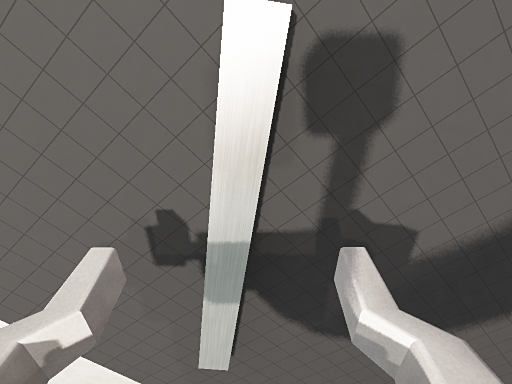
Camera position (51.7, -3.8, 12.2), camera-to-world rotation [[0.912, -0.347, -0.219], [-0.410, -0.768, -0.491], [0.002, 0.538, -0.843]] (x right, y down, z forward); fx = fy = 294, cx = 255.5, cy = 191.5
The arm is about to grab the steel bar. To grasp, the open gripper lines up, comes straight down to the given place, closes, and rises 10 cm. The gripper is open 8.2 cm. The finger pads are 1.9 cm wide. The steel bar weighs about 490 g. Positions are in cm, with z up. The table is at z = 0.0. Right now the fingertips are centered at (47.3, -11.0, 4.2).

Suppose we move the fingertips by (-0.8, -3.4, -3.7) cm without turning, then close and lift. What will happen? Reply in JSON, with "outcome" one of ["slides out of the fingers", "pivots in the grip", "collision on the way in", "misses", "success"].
{"outcome": "success"}

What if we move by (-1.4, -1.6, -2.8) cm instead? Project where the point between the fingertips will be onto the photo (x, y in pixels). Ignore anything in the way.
(222, 252)

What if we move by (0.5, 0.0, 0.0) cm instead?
(241, 261)
